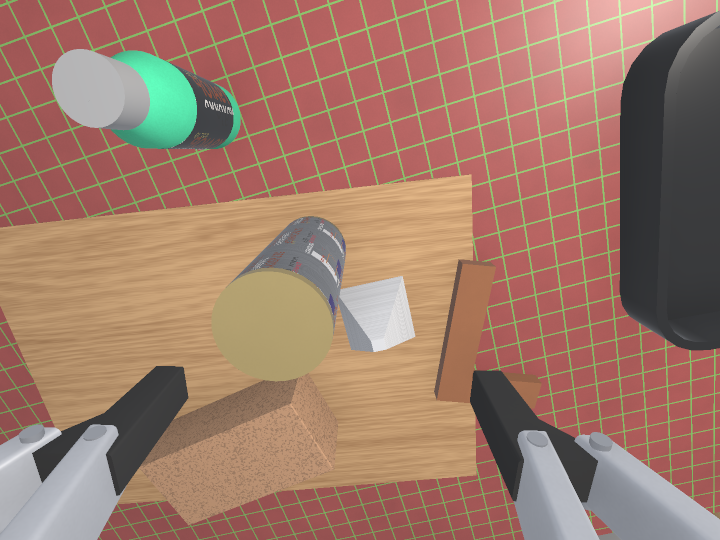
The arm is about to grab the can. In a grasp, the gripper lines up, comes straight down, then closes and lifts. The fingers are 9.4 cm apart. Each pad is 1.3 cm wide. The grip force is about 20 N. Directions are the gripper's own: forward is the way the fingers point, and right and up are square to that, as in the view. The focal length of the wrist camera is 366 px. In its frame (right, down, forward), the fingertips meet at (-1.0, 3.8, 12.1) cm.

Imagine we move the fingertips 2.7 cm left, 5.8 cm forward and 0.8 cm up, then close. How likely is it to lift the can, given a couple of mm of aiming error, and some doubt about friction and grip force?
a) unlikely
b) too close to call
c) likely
c

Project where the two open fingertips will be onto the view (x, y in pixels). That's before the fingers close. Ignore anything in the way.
(183, 293) and (381, 296)

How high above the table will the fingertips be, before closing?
11.6 cm

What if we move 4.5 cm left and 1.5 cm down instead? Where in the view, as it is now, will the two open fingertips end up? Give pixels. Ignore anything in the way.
(61, 417) and (336, 421)

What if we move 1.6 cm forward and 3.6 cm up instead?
(193, 265) and (469, 268)
